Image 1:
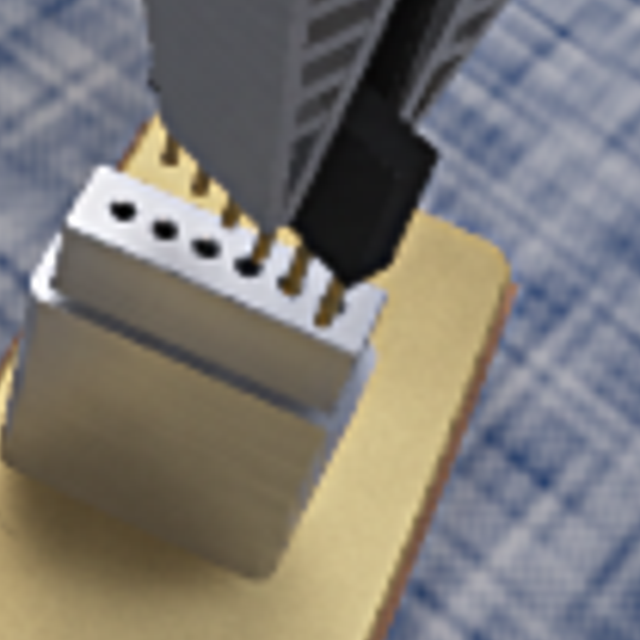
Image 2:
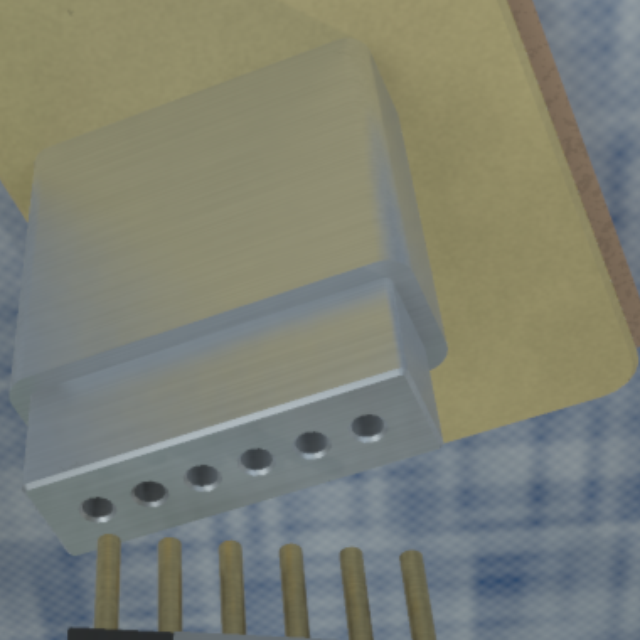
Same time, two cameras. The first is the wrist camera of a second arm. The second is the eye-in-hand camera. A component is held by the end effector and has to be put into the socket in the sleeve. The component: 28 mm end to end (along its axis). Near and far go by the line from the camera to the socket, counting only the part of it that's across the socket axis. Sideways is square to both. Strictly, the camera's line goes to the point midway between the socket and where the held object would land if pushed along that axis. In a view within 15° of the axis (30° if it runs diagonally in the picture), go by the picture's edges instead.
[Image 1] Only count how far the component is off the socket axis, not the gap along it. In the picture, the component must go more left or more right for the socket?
More left
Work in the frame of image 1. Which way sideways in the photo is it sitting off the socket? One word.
right
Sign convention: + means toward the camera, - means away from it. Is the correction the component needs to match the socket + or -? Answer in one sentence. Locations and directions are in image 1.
The correction is -.
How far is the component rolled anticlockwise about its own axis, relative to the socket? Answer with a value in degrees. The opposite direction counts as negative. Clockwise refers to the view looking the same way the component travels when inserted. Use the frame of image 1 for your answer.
-28
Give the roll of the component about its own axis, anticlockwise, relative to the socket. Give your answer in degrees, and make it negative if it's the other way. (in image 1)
-28
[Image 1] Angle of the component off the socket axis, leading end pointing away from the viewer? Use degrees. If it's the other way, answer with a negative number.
0
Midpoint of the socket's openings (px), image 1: (227,256)
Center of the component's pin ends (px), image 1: (244,239)
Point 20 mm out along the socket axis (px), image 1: (267,137)
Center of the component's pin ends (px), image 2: (260,549)
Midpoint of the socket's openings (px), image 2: (229,470)
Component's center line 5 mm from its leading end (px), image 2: (263,598)
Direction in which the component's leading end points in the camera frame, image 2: [0.01, -0.59, 0.80]
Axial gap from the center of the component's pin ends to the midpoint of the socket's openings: 7 mm
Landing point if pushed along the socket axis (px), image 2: (256,485)
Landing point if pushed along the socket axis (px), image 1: (230,279)
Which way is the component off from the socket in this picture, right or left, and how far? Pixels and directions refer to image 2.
Right, 2 mm
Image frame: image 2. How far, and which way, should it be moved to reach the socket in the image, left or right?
2 mm left
